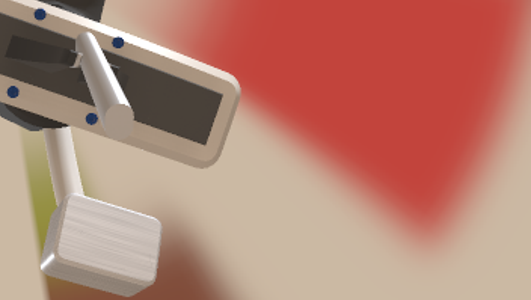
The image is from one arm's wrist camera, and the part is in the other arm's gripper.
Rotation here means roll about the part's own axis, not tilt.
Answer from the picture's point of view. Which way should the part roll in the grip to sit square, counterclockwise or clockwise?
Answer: Clockwise
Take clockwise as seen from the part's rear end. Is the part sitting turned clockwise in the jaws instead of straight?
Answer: Yes
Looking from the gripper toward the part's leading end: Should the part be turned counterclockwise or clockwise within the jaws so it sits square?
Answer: Counterclockwise
